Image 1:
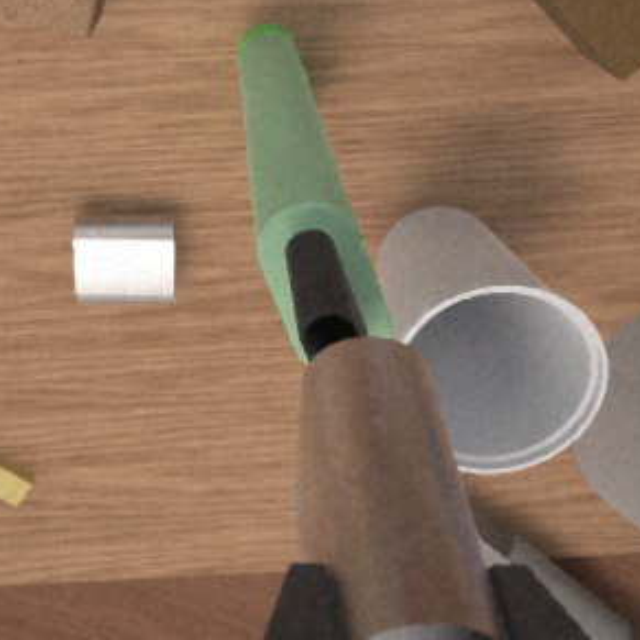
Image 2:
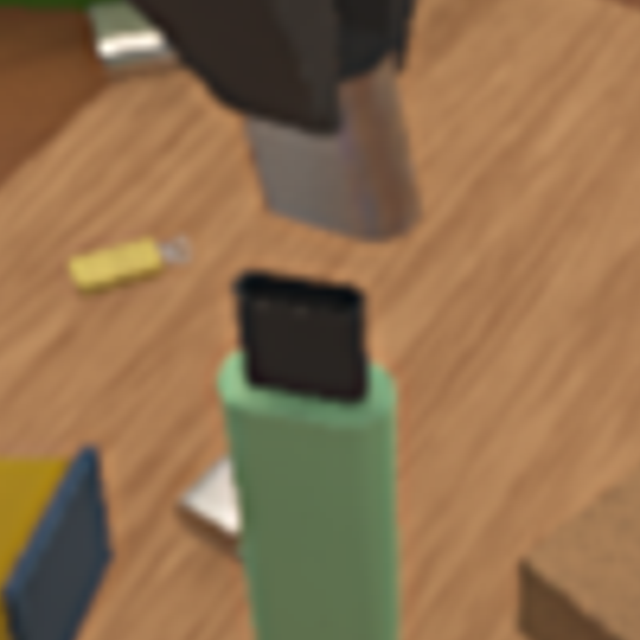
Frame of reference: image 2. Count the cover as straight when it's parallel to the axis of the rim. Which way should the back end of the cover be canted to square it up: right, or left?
It should be canted right.
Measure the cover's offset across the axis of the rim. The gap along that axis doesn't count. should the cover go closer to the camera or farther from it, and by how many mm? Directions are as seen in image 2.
farther from the camera, 3 mm
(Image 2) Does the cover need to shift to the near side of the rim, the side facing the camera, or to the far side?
far
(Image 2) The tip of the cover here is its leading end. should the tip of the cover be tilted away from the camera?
yes
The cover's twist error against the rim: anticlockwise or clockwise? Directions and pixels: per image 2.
The twist error is clockwise.
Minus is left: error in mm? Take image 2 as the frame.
6 mm
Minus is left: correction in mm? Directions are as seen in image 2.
-6 mm
